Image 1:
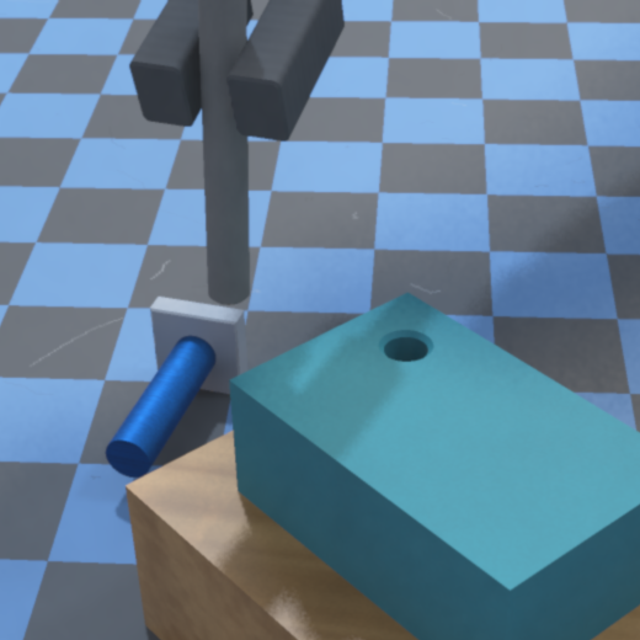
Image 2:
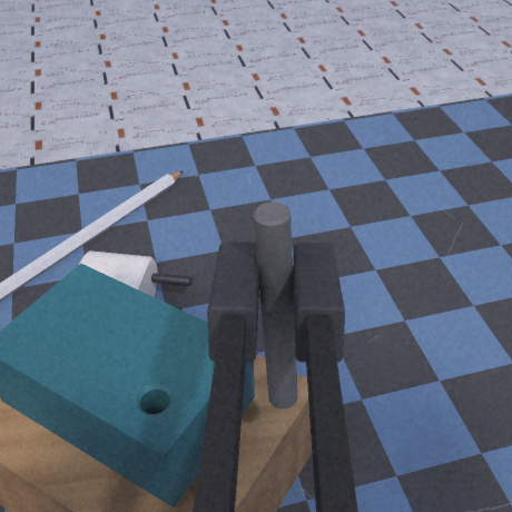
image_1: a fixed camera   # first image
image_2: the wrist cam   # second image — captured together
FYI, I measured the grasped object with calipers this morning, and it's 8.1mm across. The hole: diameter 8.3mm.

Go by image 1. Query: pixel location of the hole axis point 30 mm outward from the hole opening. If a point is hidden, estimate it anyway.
(409, 203)
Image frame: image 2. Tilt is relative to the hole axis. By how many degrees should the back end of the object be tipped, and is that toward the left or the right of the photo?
2.6°, toward the right.
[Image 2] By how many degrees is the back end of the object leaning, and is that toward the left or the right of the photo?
2.6°, toward the left.
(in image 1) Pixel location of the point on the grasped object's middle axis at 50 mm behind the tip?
(223, 49)
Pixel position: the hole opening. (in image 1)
(406, 345)
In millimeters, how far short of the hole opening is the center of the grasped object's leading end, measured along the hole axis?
3 mm
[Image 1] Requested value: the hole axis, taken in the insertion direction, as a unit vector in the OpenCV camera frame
[0.02, 0.77, 0.63]
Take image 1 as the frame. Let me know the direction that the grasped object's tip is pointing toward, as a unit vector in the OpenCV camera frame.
[-0.02, 0.76, 0.65]
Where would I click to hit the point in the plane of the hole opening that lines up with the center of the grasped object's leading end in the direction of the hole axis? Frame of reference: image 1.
(229, 307)
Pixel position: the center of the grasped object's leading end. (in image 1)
(229, 294)
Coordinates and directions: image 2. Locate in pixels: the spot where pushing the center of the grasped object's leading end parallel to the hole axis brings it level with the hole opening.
(283, 404)
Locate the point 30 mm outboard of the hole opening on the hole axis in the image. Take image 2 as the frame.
(141, 327)
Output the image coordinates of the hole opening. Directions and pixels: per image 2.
(154, 399)
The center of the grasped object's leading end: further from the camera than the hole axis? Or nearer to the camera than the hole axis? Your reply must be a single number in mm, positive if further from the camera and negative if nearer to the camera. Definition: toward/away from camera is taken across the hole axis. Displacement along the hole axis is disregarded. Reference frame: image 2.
-6
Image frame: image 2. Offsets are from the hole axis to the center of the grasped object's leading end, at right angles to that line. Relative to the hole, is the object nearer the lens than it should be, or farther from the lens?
Nearer
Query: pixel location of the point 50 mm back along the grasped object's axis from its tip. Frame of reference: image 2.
(275, 265)
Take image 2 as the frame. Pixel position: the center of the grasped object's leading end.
(283, 398)
